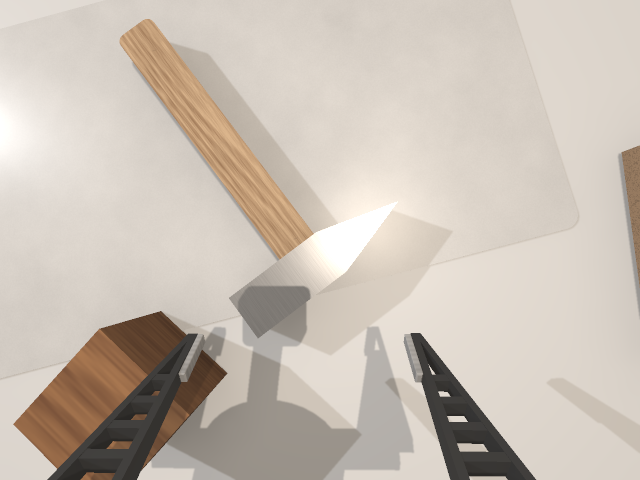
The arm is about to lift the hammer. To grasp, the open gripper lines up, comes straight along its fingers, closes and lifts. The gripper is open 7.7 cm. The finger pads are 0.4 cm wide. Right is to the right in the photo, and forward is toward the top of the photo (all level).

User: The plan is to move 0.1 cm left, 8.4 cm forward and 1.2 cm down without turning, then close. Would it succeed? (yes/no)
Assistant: no
